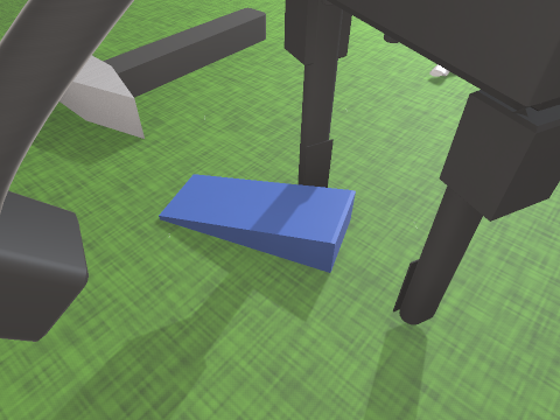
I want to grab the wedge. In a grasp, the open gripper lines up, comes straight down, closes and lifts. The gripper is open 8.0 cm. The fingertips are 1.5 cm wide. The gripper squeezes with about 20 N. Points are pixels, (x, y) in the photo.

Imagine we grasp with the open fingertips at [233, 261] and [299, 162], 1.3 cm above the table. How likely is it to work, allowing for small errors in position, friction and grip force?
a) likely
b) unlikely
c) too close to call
c
